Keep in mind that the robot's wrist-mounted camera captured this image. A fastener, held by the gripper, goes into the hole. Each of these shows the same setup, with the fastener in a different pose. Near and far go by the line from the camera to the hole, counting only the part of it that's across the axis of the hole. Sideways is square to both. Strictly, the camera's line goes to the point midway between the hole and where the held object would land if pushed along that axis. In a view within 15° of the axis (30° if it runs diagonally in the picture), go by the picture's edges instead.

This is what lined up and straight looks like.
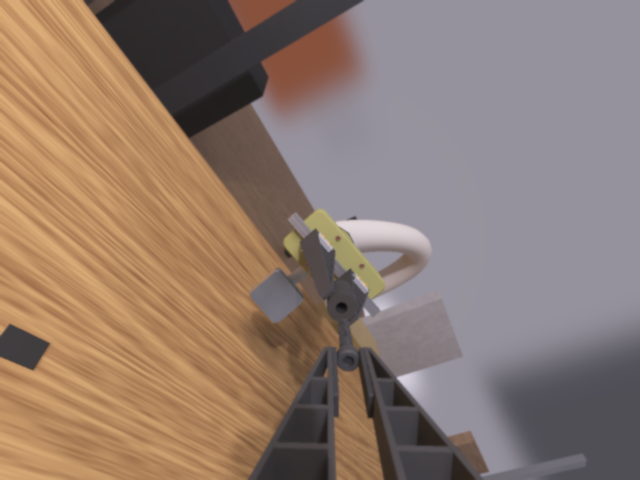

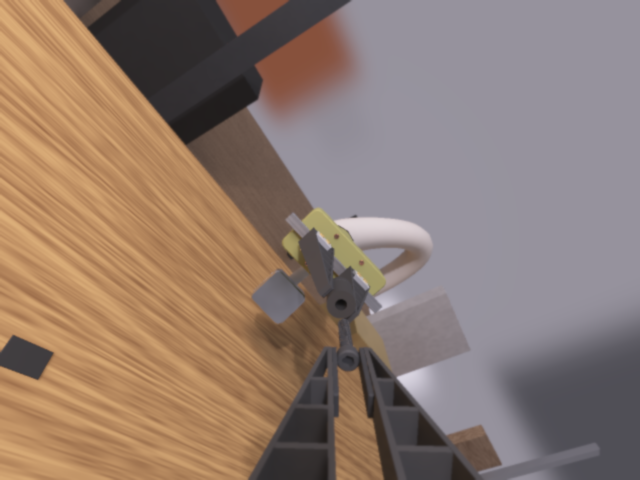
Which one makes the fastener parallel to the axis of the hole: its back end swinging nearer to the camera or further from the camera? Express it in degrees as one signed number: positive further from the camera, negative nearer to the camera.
0
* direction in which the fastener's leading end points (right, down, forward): [0.02, -0.15, 0.99]

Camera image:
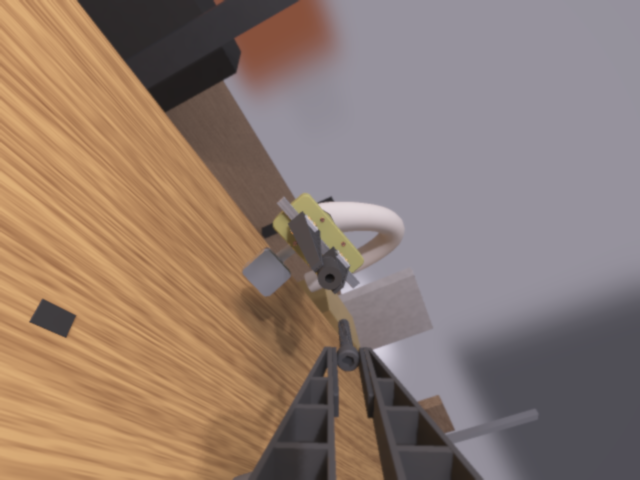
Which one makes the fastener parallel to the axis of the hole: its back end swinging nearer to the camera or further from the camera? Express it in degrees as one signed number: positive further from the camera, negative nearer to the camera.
5
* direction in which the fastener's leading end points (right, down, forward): [0.02, -0.15, 0.99]

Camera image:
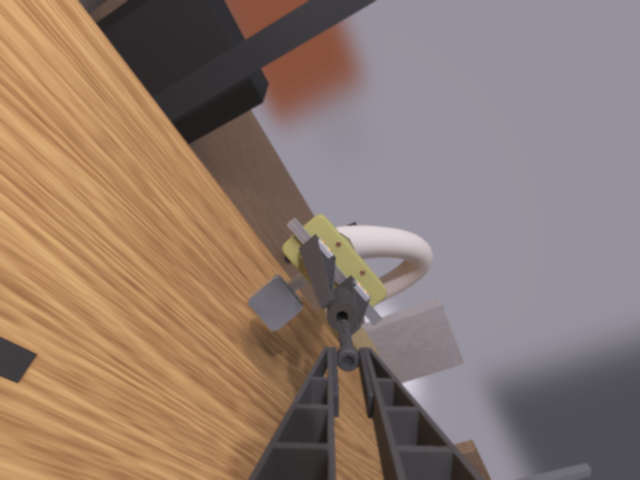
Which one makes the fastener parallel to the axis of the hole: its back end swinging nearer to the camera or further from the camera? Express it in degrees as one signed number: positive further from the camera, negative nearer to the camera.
0
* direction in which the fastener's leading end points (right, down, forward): [0.02, -0.14, 0.99]

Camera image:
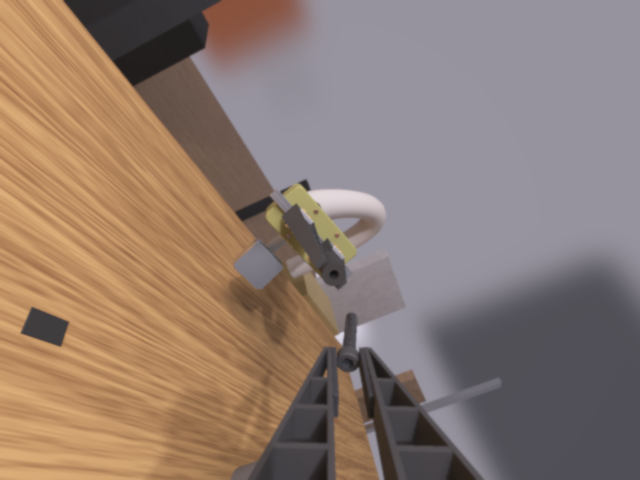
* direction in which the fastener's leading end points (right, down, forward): [0.14, -0.28, 0.95]

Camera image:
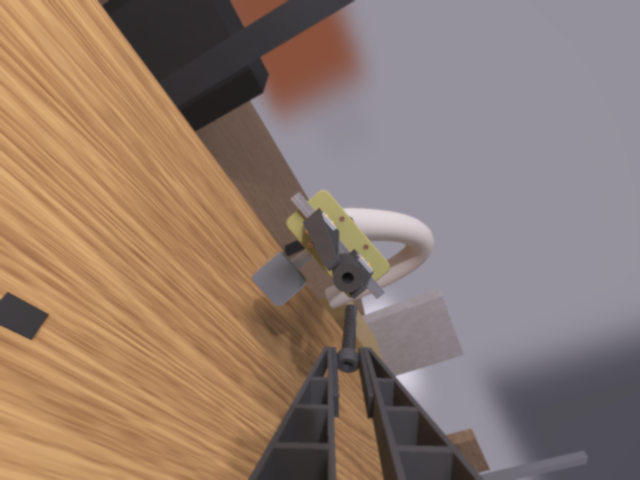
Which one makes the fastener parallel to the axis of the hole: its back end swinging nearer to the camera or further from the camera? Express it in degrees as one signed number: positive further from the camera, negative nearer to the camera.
-16
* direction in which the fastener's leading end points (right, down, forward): [0.13, -0.44, 0.89]

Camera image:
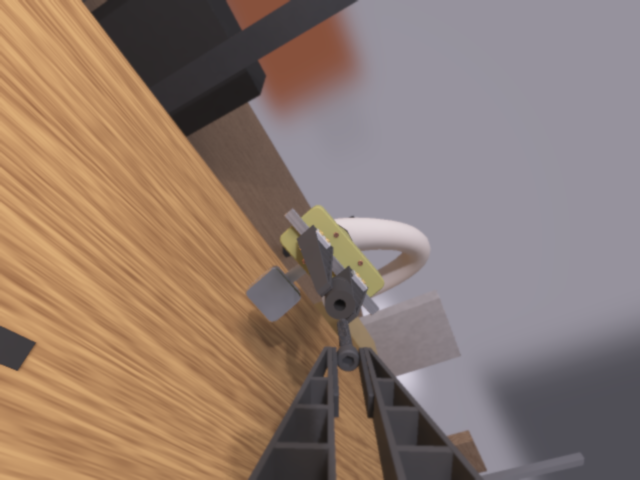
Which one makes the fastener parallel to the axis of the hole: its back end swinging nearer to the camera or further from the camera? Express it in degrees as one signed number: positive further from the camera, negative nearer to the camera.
0
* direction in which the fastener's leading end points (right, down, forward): [0.01, -0.16, 0.99]

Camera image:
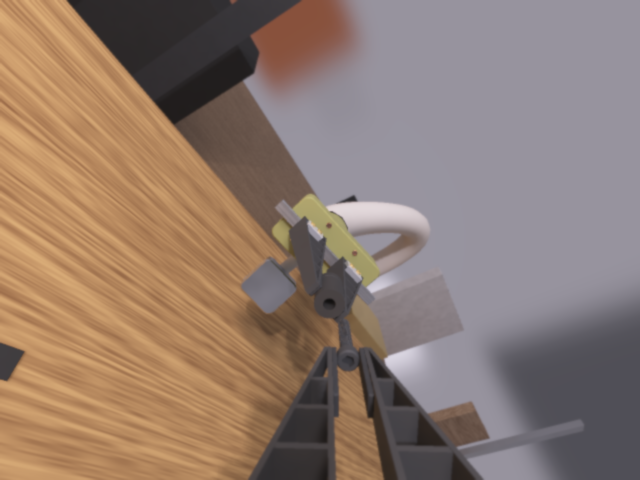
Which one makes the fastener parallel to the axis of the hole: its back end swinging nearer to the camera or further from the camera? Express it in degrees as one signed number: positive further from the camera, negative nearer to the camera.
4
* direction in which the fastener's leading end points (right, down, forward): [0.02, -0.15, 0.99]
